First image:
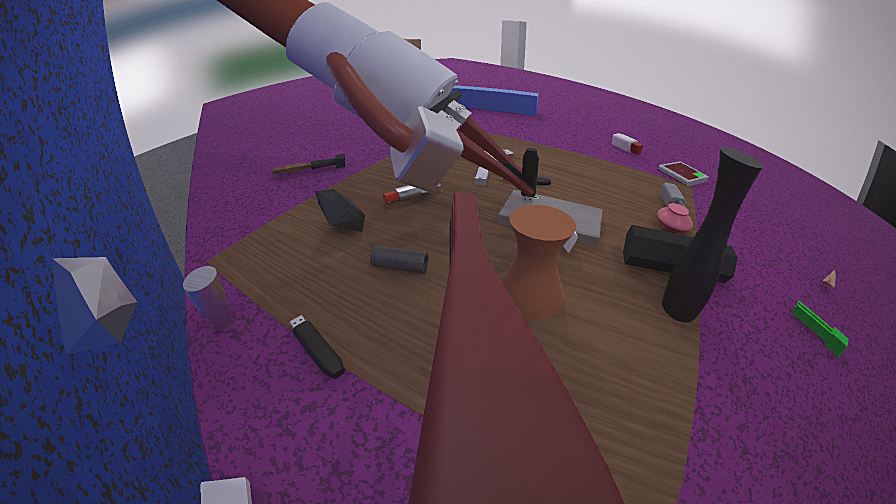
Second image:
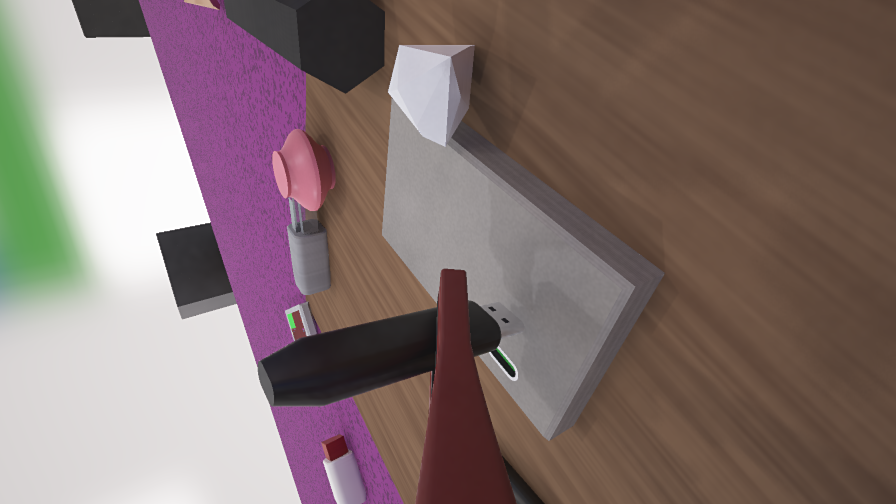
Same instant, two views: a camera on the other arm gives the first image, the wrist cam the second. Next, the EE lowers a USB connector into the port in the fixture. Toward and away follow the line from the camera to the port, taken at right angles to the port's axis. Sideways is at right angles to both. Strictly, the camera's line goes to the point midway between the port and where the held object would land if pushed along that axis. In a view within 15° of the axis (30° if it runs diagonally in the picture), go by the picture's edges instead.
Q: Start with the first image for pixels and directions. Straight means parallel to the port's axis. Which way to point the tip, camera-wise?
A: Toward the camera.
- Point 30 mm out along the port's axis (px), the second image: (372, 421)
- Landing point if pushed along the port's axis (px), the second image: (520, 312)
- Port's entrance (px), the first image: (531, 196)
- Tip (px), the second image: (509, 316)
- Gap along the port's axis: 2.7 mm
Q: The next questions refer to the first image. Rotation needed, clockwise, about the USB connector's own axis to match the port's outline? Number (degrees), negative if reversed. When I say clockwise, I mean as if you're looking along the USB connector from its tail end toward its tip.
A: +7
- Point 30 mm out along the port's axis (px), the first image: (536, 161)
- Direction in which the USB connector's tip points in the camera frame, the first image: [0.07, 0.70, 0.71]
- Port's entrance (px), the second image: (502, 359)
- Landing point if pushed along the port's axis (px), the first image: (527, 205)
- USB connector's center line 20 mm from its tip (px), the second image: (421, 340)
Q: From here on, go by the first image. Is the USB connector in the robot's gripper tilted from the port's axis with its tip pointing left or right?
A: Right
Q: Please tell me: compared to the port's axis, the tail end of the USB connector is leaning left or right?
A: Left
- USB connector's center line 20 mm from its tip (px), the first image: (529, 179)
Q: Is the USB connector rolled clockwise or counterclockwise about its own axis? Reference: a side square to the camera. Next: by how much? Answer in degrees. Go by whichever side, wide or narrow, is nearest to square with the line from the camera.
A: Can't tell exactly from this view: somewhere between 15° clockwise and 27° counterclockwise. I'd look again from closer, or from another side.
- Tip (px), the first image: (527, 201)
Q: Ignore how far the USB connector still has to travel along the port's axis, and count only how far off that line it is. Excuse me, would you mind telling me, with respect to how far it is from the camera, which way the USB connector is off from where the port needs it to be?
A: Too near the camera
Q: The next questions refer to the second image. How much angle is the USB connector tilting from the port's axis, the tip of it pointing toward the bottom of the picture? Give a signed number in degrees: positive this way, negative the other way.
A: +5
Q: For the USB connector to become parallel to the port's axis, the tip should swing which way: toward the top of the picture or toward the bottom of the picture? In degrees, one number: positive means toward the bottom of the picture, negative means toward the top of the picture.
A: -5
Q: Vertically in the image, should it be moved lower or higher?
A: Lower
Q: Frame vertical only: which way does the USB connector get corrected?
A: Toward the bottom
